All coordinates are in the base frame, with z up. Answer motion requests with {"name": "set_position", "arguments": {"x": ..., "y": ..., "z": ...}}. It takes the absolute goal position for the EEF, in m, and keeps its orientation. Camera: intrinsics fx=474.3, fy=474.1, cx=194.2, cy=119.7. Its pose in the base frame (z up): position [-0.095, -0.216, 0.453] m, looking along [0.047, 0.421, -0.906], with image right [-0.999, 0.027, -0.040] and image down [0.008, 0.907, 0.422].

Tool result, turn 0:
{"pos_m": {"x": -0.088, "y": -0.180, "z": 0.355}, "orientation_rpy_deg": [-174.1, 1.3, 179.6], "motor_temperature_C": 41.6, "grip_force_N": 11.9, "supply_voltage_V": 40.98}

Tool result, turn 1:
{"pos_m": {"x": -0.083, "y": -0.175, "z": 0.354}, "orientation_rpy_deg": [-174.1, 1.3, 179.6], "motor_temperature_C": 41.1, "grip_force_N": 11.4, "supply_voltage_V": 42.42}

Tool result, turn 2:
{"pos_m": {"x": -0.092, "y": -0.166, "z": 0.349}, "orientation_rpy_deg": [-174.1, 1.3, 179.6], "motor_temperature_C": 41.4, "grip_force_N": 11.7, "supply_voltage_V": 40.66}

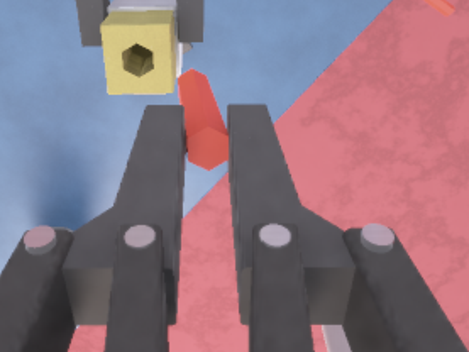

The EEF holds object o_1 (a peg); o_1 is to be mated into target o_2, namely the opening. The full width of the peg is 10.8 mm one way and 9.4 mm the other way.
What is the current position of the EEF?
{"x": -0.092, "y": -0.166, "z": 0.349}
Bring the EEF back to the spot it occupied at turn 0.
{"name": "set_position", "arguments": {"x": -0.088, "y": -0.180, "z": 0.355}}
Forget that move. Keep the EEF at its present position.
{"name": "set_position", "arguments": {"x": -0.092, "y": -0.166, "z": 0.349}}
